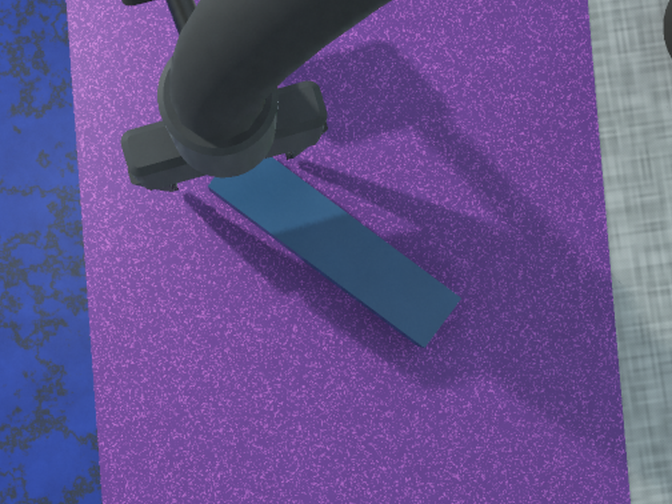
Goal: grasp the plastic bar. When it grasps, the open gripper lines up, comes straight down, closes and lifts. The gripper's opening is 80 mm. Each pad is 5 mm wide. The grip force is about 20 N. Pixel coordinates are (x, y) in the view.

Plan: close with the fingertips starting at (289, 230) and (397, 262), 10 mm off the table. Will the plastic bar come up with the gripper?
No
